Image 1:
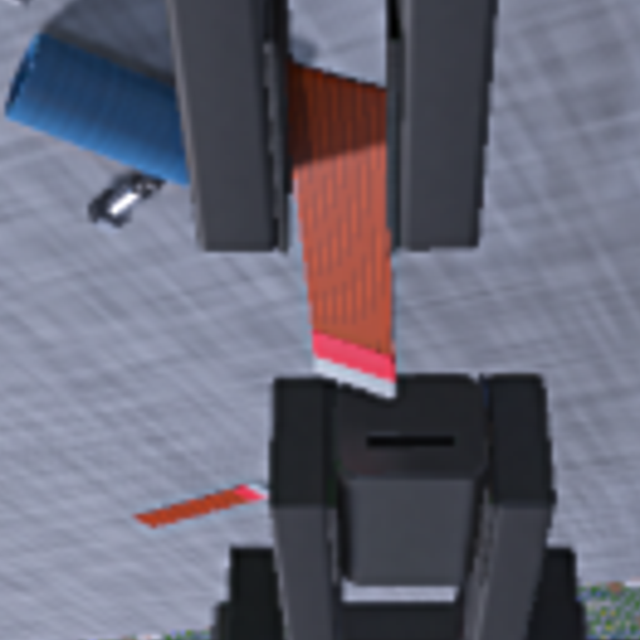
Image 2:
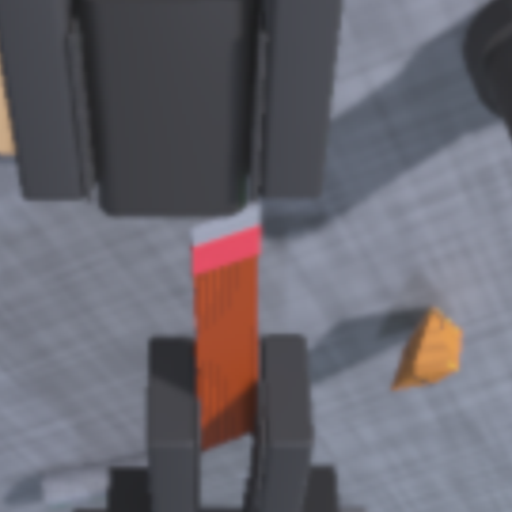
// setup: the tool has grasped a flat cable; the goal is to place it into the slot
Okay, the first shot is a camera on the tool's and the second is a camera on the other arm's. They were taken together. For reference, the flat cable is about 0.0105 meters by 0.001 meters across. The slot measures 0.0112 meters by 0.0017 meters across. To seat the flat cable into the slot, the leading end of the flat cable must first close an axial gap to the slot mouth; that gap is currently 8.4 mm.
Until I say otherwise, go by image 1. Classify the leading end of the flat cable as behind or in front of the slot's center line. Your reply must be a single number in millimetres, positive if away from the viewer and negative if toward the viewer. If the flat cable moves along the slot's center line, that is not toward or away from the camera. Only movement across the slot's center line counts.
3.5
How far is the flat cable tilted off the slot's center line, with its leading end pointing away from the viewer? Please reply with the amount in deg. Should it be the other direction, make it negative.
1
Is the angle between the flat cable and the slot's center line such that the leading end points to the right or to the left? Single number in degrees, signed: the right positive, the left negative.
1
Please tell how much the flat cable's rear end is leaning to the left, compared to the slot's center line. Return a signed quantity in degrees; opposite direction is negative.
1
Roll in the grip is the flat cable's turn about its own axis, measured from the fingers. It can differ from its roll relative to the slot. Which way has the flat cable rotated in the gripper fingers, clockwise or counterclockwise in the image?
Clockwise
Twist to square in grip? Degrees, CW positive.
-23°
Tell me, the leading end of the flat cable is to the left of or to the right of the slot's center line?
left
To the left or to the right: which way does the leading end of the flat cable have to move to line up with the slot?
right
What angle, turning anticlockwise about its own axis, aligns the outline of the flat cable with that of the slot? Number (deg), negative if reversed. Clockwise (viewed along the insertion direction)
23
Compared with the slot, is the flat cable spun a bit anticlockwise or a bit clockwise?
clockwise
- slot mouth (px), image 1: (411, 439)
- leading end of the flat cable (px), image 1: (355, 382)
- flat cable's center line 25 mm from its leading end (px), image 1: (347, 270)
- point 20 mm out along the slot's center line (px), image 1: (415, 357)
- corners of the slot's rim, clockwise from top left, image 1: (368, 434), (454, 433), (454, 445), (368, 445)
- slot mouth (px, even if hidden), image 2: (173, 190)
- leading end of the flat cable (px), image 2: (224, 213)
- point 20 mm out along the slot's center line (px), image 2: (175, 286)
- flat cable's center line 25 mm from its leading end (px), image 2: (226, 326)
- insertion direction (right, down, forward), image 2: [-0.01, -0.70, -0.71]
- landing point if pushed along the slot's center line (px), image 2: (225, 171)
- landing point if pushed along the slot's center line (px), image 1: (356, 415)
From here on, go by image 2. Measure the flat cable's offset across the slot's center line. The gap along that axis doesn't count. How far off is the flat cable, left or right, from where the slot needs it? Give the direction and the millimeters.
7.1 mm right
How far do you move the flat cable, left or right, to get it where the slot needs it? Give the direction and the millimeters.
7.1 mm left
